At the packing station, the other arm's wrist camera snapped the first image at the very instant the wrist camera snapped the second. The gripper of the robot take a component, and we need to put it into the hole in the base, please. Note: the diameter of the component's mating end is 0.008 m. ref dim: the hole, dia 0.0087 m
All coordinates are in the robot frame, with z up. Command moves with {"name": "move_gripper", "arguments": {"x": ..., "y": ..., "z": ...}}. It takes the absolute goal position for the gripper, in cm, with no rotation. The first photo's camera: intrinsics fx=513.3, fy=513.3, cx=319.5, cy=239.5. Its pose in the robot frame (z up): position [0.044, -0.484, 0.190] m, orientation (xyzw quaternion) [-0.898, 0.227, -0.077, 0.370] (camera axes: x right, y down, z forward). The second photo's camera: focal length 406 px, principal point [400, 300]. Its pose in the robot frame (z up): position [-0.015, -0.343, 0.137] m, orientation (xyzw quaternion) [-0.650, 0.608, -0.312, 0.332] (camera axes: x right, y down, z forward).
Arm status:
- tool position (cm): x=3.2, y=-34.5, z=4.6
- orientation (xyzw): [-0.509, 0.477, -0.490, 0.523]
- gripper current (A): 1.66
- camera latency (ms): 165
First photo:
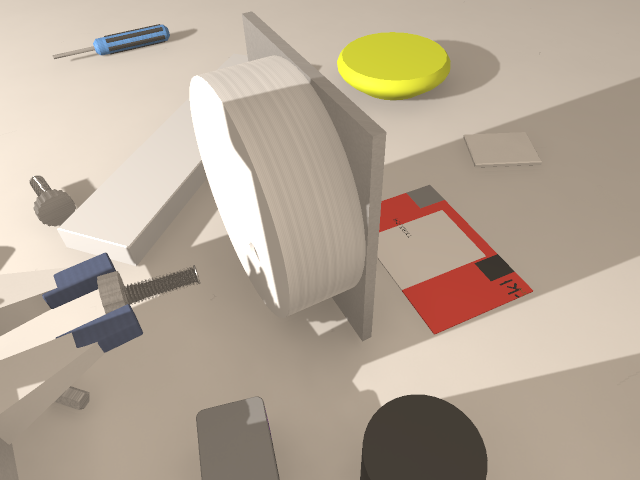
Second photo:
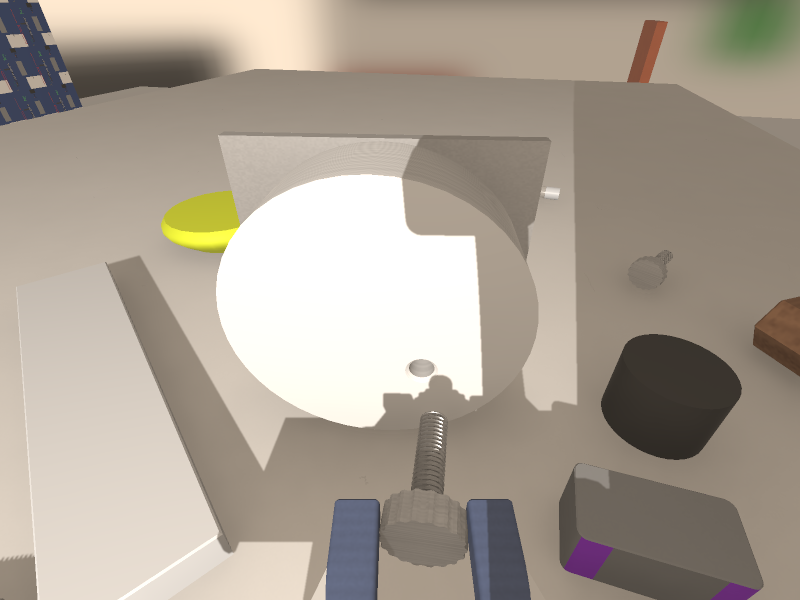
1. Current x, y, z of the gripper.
x=3.2, y=-34.5, z=4.6

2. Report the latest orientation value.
[-0.509, 0.477, -0.490, 0.523]
